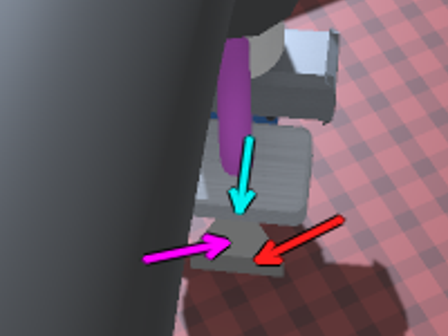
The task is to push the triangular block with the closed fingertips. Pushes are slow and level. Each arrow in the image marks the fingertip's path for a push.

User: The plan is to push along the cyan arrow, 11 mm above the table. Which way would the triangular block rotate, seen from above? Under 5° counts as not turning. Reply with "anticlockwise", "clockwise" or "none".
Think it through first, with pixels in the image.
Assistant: The push goes from (249, 139) to (239, 210).
In the image, it goes mostly down.
The center of mass is at (237, 242).
The push's line passes through the center of mass.
Pushing down, through the center of mass, slides it with almost no turn.
Answer: none
